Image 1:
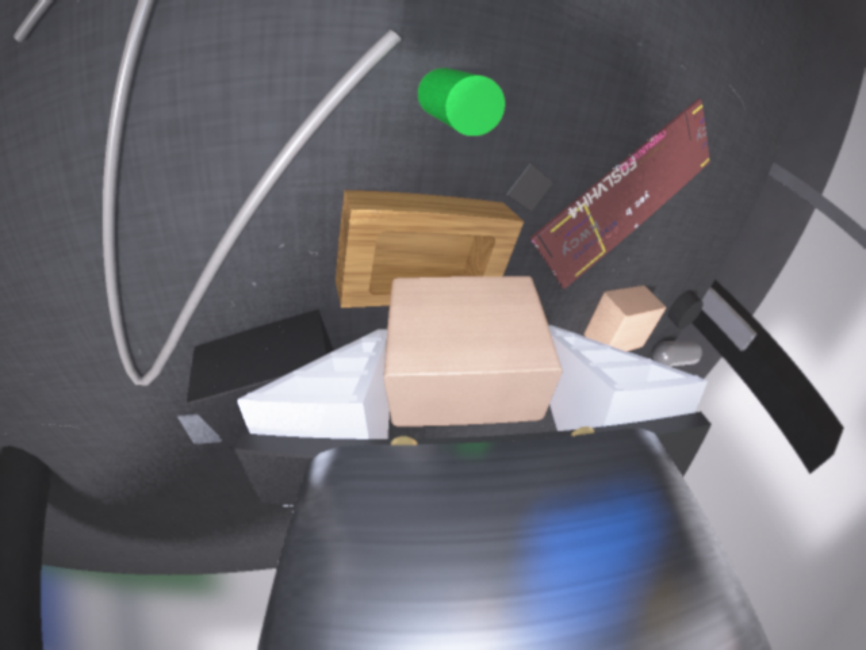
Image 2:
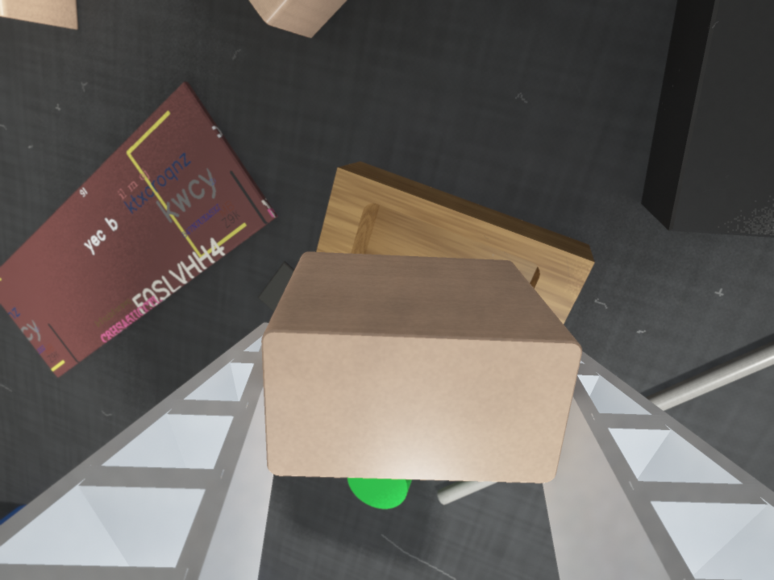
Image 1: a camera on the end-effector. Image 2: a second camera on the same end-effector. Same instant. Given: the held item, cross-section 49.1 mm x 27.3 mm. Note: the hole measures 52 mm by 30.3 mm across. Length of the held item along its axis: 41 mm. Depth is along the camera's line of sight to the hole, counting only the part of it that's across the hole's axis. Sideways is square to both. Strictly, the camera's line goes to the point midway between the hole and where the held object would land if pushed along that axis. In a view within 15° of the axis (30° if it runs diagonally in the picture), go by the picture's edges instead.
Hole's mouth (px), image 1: (433, 264)
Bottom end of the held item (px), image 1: (461, 306)
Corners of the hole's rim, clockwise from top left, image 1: (377, 230), (497, 236), (477, 292), (367, 295)
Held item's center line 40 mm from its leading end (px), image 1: (472, 397)
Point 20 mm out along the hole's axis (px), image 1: (451, 294)
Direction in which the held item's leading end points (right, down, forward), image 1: [-0.02, -0.70, 0.71]
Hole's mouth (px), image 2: (434, 280)
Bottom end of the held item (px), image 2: (405, 310)
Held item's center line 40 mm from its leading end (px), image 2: (417, 408)
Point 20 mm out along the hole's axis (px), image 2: (418, 305)
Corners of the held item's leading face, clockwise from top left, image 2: (300, 250), (515, 260), (500, 364), (301, 357)
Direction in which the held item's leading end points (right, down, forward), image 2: [-0.02, -0.36, 0.93]
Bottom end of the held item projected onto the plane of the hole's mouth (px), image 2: (429, 277)
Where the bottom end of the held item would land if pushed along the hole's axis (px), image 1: (437, 265)
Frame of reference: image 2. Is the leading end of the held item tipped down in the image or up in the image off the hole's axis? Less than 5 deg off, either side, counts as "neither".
neither
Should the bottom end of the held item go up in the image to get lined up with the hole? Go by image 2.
No
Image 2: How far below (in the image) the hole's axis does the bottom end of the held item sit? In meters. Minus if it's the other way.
-0.0010
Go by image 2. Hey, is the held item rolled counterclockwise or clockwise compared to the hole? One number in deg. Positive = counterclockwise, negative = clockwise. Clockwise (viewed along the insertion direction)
14
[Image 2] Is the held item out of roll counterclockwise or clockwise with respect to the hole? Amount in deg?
Counterclockwise, 14 deg
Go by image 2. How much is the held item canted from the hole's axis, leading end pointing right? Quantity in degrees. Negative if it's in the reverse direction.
-18
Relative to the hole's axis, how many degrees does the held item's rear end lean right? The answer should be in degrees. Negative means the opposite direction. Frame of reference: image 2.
18
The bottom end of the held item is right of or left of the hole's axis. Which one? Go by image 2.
Left
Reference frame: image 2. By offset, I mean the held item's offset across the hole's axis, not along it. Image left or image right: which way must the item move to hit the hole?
Image right
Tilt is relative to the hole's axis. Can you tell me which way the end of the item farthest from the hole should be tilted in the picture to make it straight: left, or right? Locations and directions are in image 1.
Right
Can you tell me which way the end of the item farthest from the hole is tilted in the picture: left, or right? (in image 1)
Left
